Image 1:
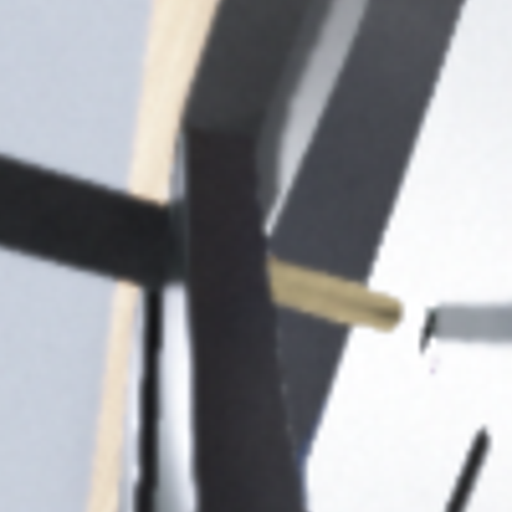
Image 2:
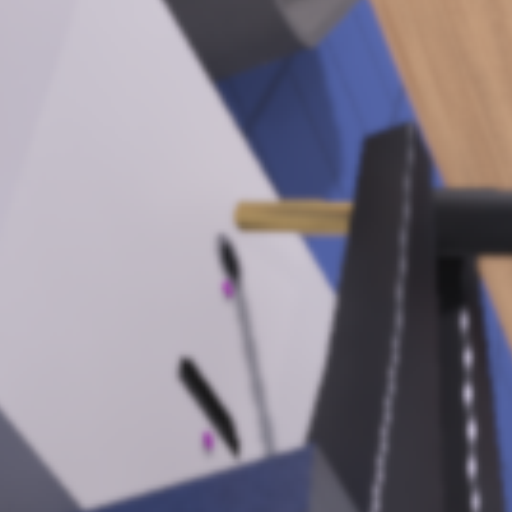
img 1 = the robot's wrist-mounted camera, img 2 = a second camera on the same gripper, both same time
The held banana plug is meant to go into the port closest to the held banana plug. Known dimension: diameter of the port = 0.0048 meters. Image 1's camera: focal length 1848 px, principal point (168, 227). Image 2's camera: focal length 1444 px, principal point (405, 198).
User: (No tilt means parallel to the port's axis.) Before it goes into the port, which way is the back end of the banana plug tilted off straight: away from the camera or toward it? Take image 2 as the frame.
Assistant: The back end is tilted 3° toward the camera.

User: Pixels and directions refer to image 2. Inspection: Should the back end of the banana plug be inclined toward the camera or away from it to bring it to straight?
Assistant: The back end should be inclined 3° away from the camera.

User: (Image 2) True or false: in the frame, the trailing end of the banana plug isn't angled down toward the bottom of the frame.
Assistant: False

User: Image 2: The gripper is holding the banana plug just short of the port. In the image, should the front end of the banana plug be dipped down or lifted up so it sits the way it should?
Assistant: down

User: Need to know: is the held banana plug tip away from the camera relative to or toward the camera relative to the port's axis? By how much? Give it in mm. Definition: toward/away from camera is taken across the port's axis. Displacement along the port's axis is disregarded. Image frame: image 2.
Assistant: Away, 3.2 mm

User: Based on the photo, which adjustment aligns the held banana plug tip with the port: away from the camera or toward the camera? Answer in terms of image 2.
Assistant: Toward

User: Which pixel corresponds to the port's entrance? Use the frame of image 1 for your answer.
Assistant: (426, 333)

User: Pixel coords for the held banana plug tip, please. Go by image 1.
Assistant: (396, 316)

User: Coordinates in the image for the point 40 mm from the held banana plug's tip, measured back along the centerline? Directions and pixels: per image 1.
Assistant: (28, 209)

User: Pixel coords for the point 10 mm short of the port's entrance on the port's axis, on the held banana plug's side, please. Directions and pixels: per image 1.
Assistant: (324, 313)

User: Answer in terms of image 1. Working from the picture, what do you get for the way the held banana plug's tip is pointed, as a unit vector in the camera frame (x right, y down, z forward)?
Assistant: [0.87, 0.26, 0.43]

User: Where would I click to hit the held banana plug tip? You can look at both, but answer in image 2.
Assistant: (237, 215)

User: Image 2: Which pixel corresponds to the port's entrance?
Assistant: (229, 261)

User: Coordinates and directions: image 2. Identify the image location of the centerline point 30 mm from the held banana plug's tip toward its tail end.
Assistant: (477, 222)

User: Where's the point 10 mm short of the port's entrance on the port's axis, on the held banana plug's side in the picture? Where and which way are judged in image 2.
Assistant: (305, 236)

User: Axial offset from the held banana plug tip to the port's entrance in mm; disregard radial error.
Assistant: 1.7 mm

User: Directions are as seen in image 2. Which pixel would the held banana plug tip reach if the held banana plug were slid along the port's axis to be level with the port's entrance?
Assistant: (225, 219)

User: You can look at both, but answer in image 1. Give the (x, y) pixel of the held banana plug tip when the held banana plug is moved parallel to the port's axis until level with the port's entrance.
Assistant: (412, 319)
